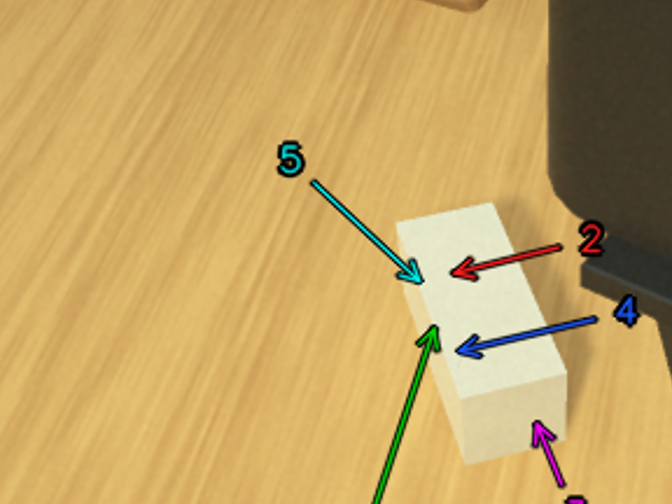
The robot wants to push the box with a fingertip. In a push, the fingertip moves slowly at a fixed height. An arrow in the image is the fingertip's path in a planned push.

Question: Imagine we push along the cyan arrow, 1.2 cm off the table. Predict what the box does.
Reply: It slides along with almost no turn.
